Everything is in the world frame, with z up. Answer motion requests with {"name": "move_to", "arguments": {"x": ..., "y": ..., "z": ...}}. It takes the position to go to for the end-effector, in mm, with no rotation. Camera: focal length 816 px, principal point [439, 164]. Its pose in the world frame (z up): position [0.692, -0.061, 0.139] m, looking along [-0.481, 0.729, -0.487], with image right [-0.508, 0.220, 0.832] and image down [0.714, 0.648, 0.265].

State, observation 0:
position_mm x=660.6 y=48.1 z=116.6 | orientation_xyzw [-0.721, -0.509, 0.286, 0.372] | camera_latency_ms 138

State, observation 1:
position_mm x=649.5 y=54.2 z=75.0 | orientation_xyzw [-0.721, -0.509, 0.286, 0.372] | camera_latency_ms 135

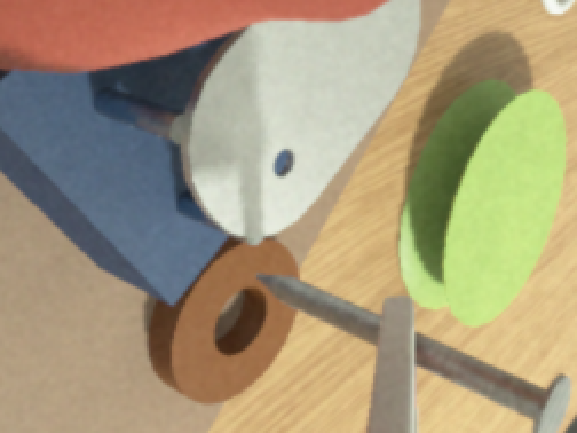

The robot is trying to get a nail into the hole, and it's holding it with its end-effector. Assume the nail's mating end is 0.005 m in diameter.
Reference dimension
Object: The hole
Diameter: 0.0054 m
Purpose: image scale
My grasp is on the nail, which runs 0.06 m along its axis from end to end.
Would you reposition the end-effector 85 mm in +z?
{"name": "move_to", "arguments": {"x": 649.5, "y": 54.2, "z": 160.0}}
